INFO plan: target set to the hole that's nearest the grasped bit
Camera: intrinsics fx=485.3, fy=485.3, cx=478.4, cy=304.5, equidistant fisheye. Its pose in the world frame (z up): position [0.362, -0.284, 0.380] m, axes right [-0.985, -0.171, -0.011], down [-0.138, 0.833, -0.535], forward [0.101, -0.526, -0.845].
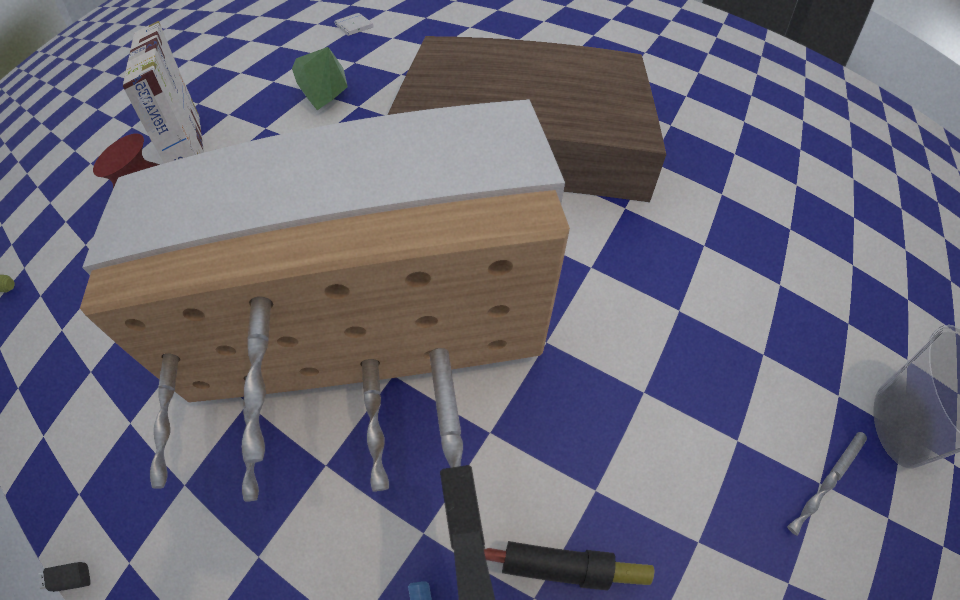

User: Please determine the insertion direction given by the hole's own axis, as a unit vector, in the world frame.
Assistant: [0.33, -0.94, 0.00]

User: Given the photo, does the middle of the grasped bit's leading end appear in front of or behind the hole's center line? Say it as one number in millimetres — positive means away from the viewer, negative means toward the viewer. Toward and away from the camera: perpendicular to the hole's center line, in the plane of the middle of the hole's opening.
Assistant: 1

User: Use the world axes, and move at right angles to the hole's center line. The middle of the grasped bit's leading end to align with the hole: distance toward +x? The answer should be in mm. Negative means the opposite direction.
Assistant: 2

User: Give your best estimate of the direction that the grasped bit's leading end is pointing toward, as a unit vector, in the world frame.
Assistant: [0.33, -0.94, 0.00]
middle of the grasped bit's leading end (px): (438, 351)
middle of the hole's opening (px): (426, 321)
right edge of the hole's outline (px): (437, 320)
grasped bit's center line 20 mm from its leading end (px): (447, 411)
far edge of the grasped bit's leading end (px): (439, 354)
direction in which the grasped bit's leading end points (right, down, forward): [-0.16, -0.83, 0.53]

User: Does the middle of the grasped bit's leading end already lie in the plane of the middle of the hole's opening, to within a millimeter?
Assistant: no
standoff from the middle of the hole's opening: 10 mm
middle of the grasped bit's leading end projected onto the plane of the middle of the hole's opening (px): (434, 323)
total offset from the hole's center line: 3 mm
